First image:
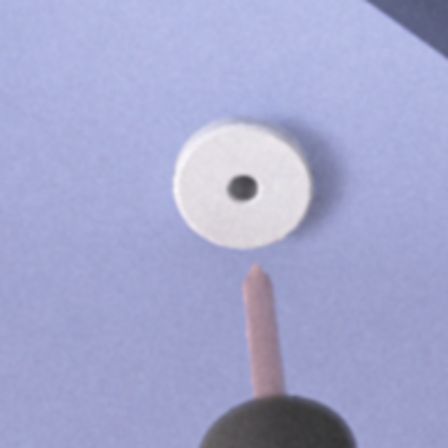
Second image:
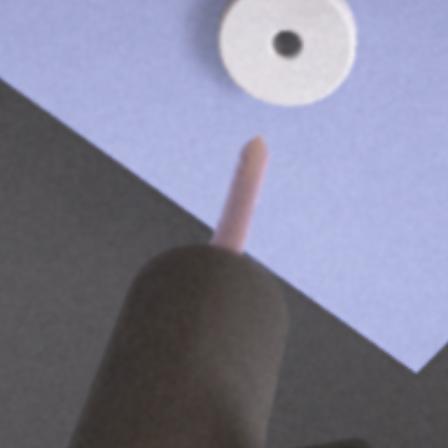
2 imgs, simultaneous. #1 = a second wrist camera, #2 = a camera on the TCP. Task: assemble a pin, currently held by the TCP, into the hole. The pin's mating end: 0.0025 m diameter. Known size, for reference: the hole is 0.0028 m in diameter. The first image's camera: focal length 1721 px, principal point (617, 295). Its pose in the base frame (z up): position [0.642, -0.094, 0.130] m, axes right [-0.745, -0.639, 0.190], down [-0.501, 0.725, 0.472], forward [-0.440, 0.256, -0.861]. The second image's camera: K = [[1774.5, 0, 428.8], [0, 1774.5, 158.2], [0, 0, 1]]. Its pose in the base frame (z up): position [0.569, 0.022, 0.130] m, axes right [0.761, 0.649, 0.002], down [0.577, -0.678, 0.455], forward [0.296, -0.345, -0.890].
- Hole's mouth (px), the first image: (244, 189)
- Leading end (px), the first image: (255, 265)
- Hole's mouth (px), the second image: (285, 44)
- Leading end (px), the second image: (260, 136)
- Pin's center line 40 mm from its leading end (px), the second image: (182, 397)
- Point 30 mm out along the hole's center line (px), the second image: (258, 197)
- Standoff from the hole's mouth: 17.5 mm
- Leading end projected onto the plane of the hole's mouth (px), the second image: (275, 53)
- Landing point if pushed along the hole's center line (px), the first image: (254, 180)
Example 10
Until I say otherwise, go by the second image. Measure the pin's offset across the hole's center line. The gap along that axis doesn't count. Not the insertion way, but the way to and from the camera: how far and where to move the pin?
1.0 mm closer to the camera
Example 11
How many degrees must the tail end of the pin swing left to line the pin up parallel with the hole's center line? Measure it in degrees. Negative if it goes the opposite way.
-3
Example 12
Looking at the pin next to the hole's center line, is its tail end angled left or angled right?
Left
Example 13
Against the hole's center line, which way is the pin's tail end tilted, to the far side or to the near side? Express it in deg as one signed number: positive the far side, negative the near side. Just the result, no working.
-1
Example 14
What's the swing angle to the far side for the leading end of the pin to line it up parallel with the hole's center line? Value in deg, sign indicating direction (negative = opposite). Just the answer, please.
-1
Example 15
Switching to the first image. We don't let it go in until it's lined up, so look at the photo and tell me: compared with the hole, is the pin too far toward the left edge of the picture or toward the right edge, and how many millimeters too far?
Toward the right edge, 0.9 mm
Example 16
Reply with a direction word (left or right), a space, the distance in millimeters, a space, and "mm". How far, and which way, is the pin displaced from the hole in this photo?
right 0.9 mm
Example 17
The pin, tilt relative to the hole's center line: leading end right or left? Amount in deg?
Left, 2 degrees
